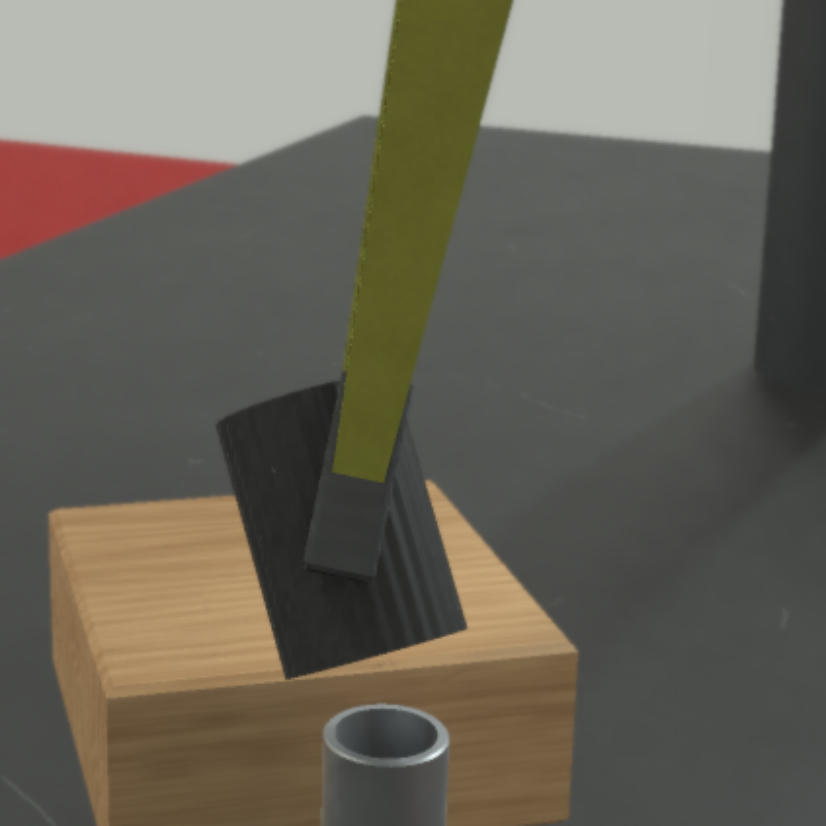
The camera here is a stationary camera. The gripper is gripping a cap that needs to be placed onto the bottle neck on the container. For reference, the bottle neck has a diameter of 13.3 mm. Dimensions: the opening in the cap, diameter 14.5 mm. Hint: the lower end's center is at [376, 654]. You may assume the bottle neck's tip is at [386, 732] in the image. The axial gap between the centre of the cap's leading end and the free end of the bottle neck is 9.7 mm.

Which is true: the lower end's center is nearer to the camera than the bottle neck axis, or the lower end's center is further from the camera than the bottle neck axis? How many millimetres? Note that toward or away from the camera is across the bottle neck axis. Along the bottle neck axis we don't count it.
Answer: 1.4 mm nearer

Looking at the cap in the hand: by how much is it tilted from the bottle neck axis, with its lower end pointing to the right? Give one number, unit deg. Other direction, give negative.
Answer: 17

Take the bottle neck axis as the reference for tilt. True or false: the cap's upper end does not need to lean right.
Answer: false

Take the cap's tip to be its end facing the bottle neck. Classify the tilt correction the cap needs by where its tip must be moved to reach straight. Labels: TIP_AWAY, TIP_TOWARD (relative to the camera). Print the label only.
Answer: TIP_AWAY

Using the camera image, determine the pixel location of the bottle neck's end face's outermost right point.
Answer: [449, 735]

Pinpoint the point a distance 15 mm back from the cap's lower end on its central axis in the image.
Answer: [336, 513]

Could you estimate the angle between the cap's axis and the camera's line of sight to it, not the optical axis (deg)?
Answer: 89

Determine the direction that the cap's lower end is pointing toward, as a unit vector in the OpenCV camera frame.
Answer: [0.27, 0.95, -0.15]

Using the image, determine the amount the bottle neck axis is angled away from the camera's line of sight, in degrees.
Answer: 62

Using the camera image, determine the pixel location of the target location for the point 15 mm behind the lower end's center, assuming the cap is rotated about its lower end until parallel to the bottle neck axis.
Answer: [380, 518]

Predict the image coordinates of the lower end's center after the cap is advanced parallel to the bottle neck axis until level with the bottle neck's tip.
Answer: [374, 739]

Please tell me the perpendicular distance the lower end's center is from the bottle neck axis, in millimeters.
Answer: 1.8
